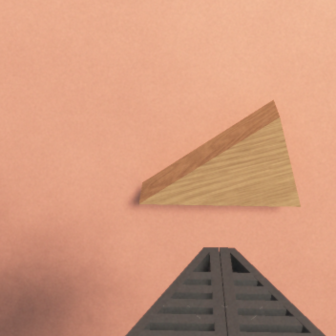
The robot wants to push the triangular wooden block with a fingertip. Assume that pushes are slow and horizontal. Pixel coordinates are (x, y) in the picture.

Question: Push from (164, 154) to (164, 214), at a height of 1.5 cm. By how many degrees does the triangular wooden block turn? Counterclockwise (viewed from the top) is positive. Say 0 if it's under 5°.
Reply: 28
